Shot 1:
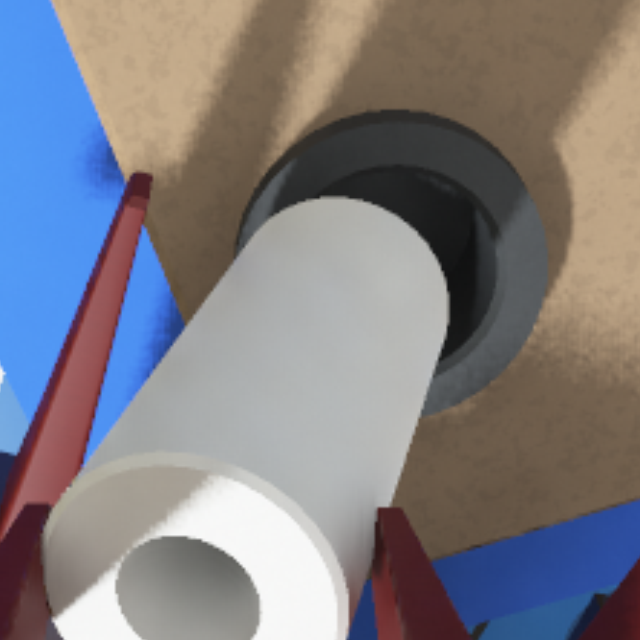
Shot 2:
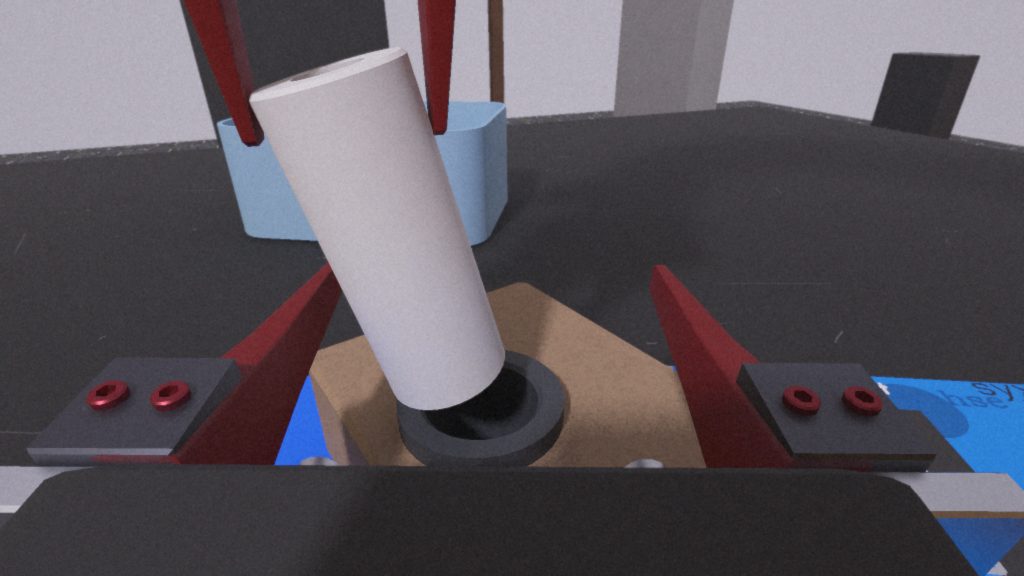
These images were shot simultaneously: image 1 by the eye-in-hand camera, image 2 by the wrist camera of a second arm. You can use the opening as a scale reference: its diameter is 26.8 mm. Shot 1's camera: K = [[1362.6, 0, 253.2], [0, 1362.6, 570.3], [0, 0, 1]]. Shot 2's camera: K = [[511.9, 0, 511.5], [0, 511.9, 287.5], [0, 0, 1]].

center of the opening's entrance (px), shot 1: (390, 281)
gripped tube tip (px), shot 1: (338, 306)
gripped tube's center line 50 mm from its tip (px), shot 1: (231, 516)
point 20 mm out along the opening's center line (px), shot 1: (405, 346)
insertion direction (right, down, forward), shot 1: [0.00, -0.54, 0.84]
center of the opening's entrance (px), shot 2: (481, 395)
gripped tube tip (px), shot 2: (448, 366)
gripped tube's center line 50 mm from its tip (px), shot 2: (360, 151)
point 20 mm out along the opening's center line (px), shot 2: (477, 322)
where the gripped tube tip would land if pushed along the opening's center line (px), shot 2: (451, 399)
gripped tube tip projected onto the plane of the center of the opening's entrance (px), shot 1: (334, 277)
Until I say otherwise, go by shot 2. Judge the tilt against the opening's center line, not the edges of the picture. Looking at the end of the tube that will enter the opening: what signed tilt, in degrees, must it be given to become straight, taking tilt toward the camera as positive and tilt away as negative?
2.5°
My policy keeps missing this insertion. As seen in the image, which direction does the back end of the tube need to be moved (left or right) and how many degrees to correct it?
Right, 13.9 degrees
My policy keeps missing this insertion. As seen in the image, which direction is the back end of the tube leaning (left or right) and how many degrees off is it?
Left, 13.9 degrees
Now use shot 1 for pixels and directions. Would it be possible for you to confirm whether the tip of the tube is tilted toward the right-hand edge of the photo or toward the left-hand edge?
It is tilted toward the right-hand edge.
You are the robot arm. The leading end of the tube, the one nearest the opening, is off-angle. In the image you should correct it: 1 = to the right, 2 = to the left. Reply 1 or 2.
2
